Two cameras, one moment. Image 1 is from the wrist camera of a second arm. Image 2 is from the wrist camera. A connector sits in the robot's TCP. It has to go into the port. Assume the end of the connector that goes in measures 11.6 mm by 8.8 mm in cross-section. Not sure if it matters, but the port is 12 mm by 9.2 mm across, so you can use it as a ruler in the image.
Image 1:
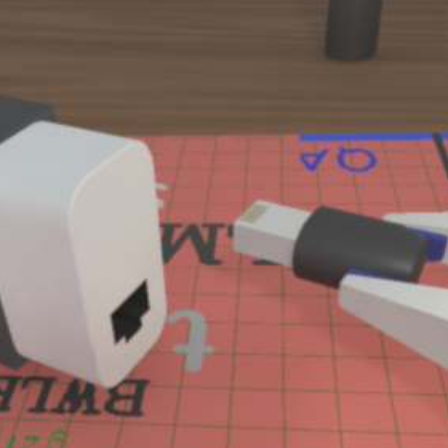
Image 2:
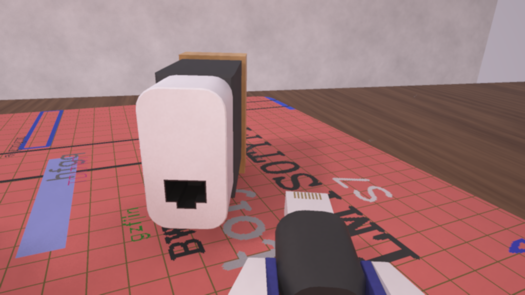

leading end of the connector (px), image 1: (245, 224)
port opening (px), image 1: (130, 311)
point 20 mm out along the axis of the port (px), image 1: (222, 341)
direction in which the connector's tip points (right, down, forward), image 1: [-0.85, -0.32, 0.42]
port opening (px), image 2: (185, 191)
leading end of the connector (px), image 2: (305, 202)
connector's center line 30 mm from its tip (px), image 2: (319, 277)
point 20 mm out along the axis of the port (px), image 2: (168, 229)
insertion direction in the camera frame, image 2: [0.01, -0.37, 0.93]
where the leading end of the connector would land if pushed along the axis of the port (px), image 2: (302, 190)
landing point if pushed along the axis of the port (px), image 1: (216, 217)

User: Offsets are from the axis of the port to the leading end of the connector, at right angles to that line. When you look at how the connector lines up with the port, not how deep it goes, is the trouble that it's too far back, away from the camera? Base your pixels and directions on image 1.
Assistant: Yes

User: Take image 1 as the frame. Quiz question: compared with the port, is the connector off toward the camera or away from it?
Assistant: Away from it

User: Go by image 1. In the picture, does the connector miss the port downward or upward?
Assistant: It misses upward in the picture.

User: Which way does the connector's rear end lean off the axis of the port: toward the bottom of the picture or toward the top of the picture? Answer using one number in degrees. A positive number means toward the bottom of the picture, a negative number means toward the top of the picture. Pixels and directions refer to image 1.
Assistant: 1

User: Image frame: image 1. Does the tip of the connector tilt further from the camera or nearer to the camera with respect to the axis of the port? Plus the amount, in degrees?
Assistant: further, 1°

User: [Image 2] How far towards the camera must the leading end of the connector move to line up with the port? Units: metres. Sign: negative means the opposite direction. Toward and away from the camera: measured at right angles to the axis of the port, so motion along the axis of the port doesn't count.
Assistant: -0.0047

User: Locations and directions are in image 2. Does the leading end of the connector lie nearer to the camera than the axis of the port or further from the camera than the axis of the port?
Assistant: nearer

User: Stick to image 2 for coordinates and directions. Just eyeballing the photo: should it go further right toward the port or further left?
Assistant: It should go further left.

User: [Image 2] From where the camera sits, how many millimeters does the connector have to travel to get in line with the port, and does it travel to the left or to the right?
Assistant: 35.3 mm, to the left
